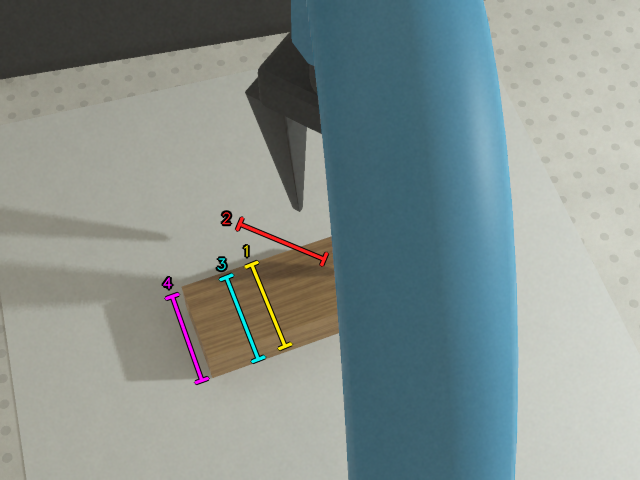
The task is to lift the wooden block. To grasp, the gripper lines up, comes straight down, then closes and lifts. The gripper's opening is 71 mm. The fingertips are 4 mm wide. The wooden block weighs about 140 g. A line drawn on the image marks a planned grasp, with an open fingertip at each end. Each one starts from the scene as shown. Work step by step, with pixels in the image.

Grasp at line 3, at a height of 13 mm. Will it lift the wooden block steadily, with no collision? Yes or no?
Open fingertips: (226, 277) and (258, 359)
Way in: clear.
The fingers overlap it by 19 mm from their tips.
Width at the pads: 60 mm
Once gripped, the pads press on it head-on.
Weight: about 140 g
Center of mass: (279, 303), 28 mm horizontally from the middle of where it's gripped
The pads can hold that.
Answer: Yes

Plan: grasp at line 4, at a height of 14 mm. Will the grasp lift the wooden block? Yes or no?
Open fingertips: (172, 296) and (201, 380)
Way in: clear.
Between the pads: nothing. They close 5 mm to the side of it.
Answer: No

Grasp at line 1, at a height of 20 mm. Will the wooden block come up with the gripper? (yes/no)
Open fingertips: (251, 264) and (285, 346)
Way in: clear.
The fingers overlap it by 11 mm from their tips.
Width at the pads: 60 mm
Once gripped, the pads press on it head-on.
Weight: about 140 g
Center of mass: (279, 303), 8 mm horizontally from the middle of where it's gripped
The pads can hold that.
Answer: yes
